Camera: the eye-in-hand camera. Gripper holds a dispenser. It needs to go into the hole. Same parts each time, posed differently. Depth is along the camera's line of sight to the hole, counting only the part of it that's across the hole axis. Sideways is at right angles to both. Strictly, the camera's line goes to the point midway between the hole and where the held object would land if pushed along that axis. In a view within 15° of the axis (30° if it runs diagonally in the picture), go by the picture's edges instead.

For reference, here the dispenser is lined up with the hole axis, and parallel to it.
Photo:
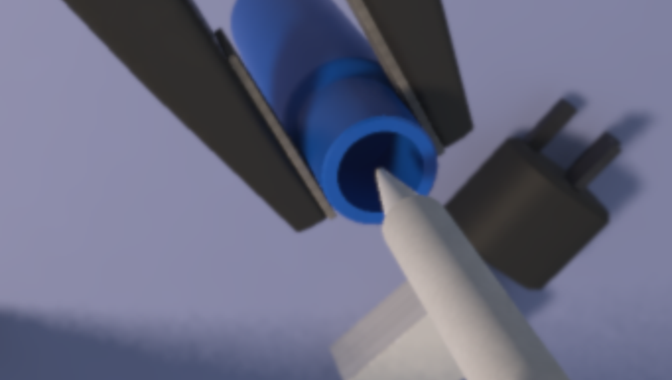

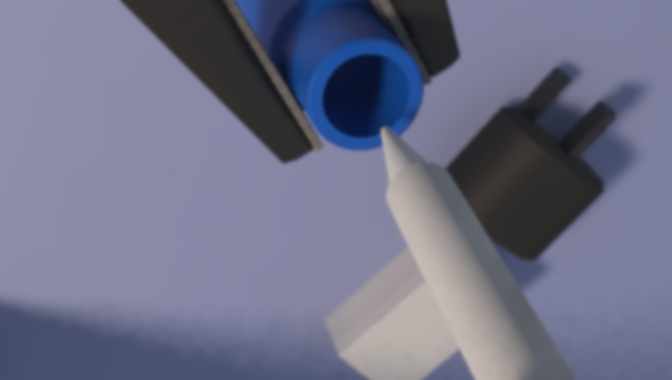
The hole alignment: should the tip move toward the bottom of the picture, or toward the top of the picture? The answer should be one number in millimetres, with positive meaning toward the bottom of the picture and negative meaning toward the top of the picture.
-3.3
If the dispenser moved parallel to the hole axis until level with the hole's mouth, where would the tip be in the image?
(377, 119)
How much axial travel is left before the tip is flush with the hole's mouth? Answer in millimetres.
4.8 mm

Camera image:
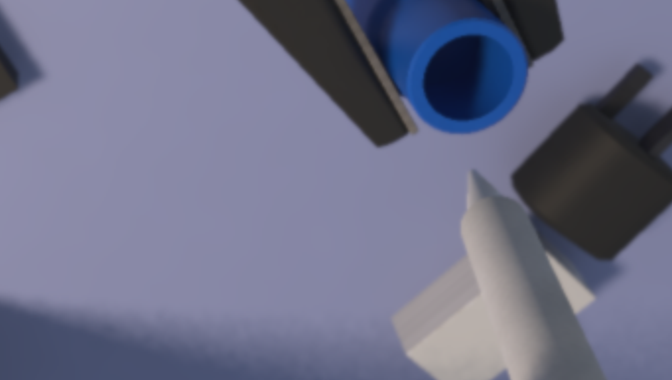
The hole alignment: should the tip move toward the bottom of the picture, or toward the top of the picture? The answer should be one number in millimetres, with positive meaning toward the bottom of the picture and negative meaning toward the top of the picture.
-12.8
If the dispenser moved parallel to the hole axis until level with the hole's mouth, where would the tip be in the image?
(468, 167)
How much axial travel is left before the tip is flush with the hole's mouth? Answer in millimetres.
2.2 mm

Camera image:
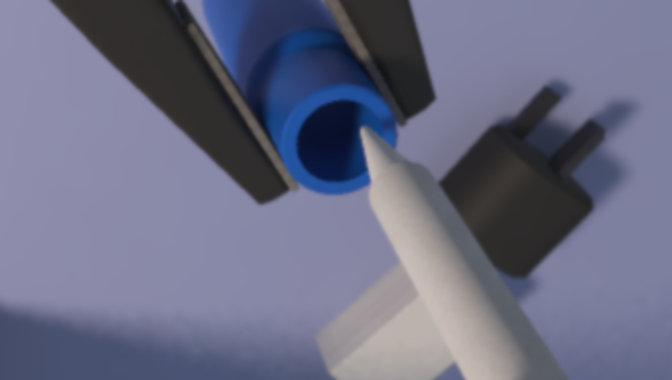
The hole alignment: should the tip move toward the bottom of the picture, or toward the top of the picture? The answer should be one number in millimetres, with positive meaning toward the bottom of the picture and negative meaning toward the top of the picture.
2.2
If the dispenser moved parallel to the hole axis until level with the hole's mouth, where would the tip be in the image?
(362, 126)
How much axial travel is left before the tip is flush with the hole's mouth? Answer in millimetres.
1.8 mm

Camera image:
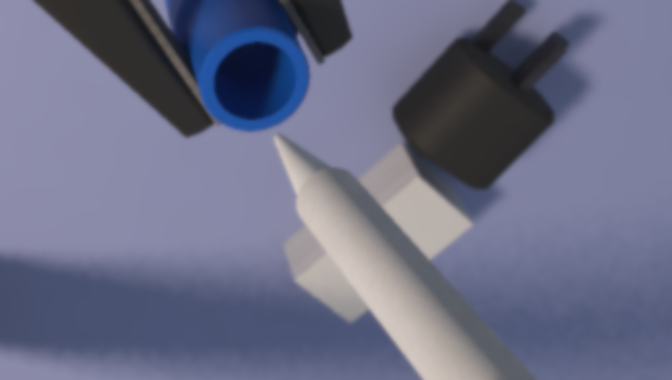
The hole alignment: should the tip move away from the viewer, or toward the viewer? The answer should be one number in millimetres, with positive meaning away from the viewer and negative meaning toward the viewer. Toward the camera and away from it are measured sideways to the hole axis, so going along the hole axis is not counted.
-2.1
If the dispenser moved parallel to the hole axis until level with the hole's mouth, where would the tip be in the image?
(261, 92)
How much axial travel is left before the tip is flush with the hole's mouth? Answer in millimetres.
15.9 mm
